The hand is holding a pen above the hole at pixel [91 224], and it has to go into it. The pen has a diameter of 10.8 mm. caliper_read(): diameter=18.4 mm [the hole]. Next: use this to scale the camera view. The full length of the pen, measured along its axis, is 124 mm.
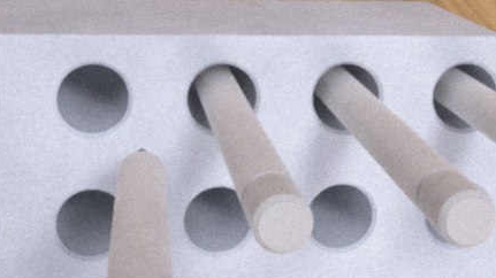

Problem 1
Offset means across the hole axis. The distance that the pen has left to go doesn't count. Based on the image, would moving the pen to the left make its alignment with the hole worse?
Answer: No
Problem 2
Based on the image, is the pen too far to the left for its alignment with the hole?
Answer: No
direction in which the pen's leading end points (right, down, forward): [-0.09, -0.06, 0.99]
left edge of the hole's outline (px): [55, 227]
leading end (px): [141, 150]
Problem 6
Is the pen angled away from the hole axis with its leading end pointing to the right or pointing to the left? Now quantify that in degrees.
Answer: 2° right
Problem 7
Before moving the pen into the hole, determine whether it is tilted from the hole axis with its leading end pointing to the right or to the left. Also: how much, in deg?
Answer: 2° right
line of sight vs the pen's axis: 15°
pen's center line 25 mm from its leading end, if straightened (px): [146, 186]
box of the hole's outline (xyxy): [55, 191, 126, 257]
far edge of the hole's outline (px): [92, 257]
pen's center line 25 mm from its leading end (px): [141, 179]
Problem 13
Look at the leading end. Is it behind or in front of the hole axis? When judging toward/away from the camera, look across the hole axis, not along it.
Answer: in front
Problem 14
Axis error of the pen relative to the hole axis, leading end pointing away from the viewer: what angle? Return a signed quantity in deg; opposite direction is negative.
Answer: +4
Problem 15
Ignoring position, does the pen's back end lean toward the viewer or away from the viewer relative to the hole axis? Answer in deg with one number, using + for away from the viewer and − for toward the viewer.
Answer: -4
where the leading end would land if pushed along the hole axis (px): [140, 141]
